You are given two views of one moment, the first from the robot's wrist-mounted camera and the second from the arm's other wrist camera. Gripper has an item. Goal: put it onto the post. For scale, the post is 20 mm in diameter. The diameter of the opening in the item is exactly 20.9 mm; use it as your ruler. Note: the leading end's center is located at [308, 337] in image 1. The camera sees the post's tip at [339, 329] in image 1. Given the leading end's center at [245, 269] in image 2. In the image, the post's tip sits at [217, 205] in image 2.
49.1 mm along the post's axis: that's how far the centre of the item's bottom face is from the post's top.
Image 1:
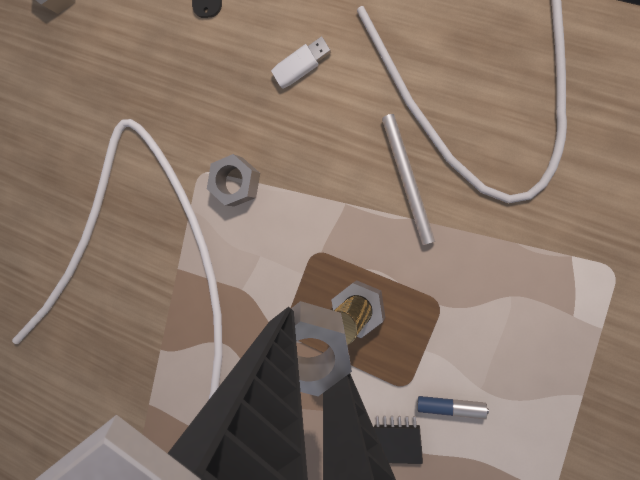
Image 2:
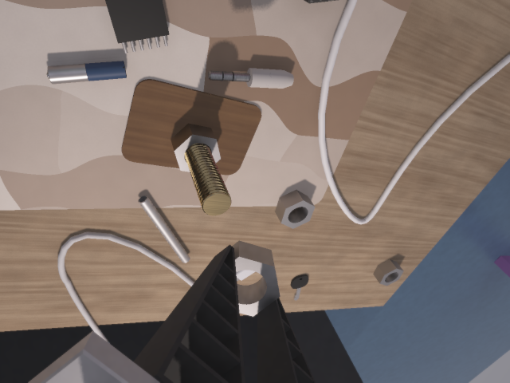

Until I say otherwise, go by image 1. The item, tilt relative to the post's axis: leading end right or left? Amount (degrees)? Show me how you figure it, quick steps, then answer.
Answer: Leading end at [308, 337]
10 mm back along its center line: [309, 350]
If it were straight, that would be at [302, 342]
The difference has a component of 6.1 px right
At about 2.3 px/mm, that's 6.1 / 2.3 = 2.7 mm
Its rear end leans asin(2.7 / 10) = 16° that way, so its leading end points left
Answer: 16 degrees left

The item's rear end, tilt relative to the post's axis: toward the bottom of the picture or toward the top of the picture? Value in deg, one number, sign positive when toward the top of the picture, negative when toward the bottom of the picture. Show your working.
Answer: Leading end at [308, 337]
10 mm back along its center line: [309, 350]
If it were straight, that would be at [302, 342]
The difference has a component of 7.8 px toward the bottom of the picture
At about 2.36 px/mm, that's 7.8 / 2.36 = 3.3 mm
Its rear end leans asin(3.3 / 10) = 19° that way, so its leading end points toward the top of the picture
Answer: -19

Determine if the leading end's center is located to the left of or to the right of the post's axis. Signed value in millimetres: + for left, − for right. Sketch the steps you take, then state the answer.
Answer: Leading end at [308, 337], post at [339, 329]
Gap along the axis ≈ 49.1 mm
Pushed straight on, it lands at [332, 316]
Its miss has a component of 6.8 px left
Scale that way ≈ 1.8 px/mm
Offset = 6.8 / 1.8 = 3.8 mm
Answer: 3.8

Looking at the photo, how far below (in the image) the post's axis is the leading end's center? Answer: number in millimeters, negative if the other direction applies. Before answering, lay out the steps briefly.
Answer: Leading end at [308, 337], post at [339, 329]
Gap along the axis ≈ 49.1 mm
Pushed straight on, it lands at [332, 316]
Its miss has a component of 11.9 px toward the top of the picture
Scale that way ≈ 1.83 px/mm
Offset = 11.9 / 1.83 = 6.5 mm
Answer: -6.5
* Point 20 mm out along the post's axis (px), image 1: [331, 337]
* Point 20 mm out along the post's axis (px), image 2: [225, 226]
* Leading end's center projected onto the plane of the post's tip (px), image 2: [223, 211]
